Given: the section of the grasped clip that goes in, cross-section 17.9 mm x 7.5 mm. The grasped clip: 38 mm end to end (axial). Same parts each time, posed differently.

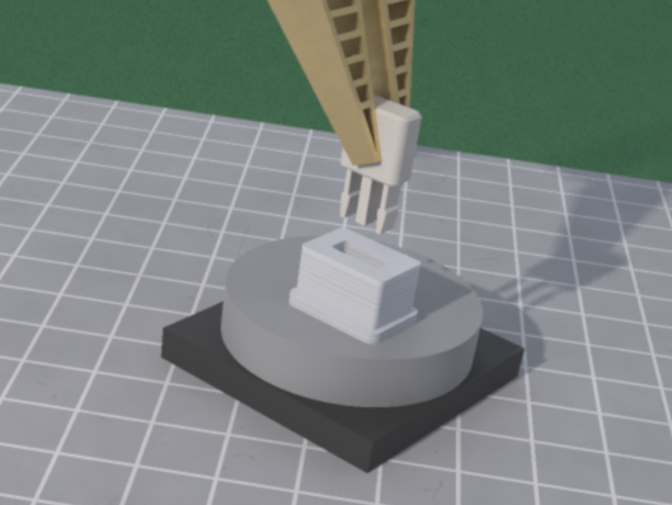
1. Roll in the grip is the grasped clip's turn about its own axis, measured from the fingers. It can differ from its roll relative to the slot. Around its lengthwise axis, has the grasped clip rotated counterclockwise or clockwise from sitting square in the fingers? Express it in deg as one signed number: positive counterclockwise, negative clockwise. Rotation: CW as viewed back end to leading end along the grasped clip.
0.0

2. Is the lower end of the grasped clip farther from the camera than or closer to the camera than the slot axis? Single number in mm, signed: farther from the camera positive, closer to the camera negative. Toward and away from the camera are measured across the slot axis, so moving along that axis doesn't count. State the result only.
0.0

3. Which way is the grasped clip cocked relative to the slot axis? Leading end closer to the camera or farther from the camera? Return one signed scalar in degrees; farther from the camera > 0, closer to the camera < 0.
0.0

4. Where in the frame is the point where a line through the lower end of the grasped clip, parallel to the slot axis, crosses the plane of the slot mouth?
(361, 253)

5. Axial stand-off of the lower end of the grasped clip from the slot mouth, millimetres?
11.0 mm

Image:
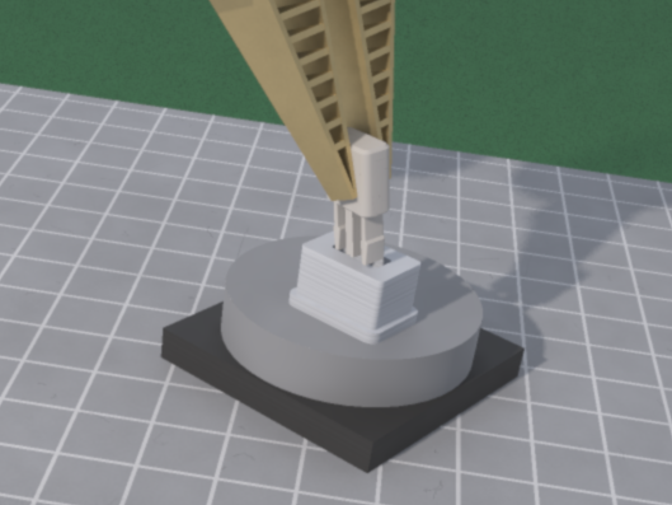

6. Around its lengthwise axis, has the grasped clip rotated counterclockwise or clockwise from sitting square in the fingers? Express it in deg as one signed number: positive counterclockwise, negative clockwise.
-15.3

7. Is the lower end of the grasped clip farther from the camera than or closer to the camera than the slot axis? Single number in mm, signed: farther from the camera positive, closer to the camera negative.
-3.0

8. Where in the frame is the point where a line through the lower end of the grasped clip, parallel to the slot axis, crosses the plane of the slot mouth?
(358, 257)

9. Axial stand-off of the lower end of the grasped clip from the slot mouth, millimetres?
1.4 mm

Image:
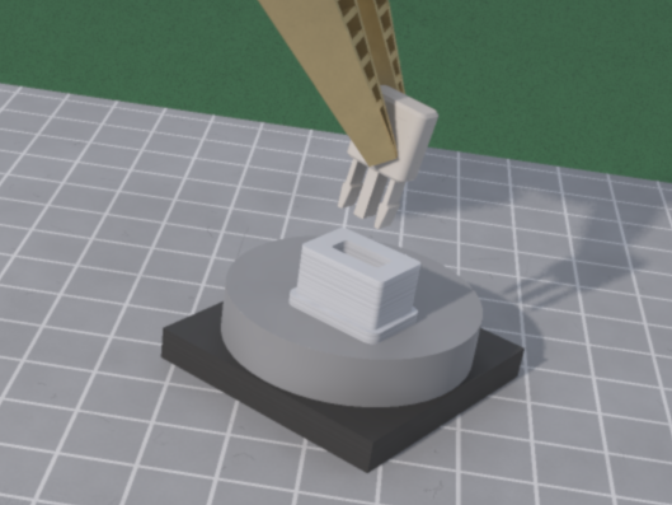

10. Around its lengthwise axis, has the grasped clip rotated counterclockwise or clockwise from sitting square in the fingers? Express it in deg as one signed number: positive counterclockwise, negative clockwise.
-21.1

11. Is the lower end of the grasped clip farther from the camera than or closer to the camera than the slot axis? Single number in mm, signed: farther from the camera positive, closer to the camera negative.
-5.1

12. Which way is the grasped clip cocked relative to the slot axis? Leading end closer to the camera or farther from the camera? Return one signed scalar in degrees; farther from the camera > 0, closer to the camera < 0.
-2.0

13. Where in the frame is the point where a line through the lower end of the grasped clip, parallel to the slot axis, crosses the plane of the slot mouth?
(357, 260)

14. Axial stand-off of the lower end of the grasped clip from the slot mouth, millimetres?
15.3 mm
